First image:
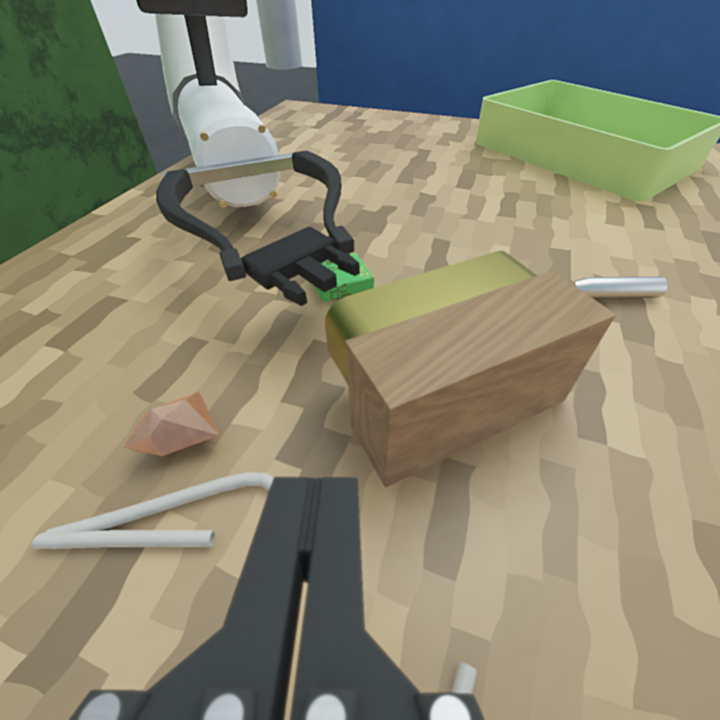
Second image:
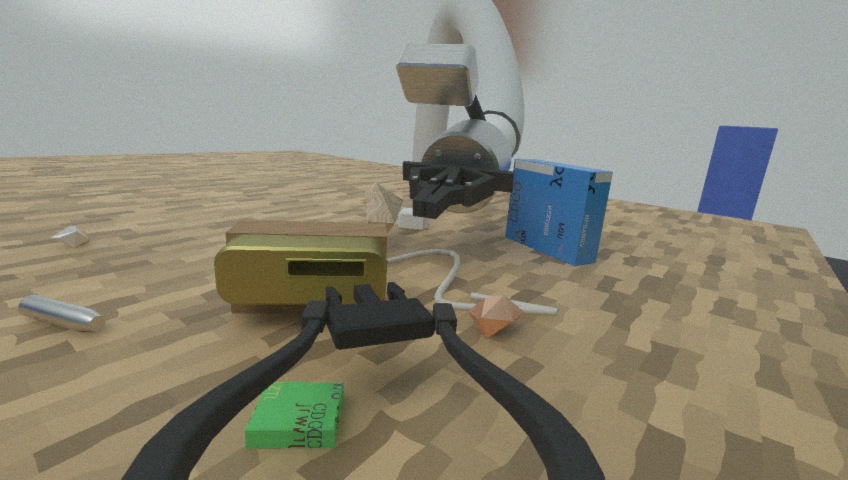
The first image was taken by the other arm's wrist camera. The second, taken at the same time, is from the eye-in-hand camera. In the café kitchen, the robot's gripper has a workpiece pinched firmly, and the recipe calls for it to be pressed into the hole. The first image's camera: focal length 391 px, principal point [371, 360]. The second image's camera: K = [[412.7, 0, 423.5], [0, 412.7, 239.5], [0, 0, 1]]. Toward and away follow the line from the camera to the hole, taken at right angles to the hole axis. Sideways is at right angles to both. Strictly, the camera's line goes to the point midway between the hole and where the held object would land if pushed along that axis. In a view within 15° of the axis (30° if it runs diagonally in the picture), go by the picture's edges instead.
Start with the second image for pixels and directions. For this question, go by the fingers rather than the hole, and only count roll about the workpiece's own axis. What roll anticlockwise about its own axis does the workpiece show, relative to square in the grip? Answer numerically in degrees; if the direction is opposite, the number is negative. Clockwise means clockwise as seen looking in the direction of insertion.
-2

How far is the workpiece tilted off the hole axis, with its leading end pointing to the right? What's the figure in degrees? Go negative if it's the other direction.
-16

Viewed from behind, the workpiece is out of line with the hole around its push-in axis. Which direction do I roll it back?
Counterclockwise
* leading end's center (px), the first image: [331, 283]
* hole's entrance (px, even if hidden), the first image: [394, 298]
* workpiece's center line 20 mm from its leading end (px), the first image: [303, 265]
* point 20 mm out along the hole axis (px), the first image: [372, 273]
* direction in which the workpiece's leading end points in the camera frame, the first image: [0.68, 0.52, -0.52]
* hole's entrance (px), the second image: [326, 268]
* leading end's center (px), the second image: [361, 290]
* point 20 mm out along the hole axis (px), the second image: [322, 283]
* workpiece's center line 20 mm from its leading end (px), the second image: [373, 309]
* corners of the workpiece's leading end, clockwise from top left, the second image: [325, 286], [394, 281], [393, 293], [325, 299]
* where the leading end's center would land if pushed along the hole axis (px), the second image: [361, 272]
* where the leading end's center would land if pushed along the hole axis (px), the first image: [354, 315]

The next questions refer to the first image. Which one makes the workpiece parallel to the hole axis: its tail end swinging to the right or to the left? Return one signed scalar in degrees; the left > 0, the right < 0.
-15

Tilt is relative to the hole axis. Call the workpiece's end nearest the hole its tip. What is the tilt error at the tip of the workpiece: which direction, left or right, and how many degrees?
Right, 15°

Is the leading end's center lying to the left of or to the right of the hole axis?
left

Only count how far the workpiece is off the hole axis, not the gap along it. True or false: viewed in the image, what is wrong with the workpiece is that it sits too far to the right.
False
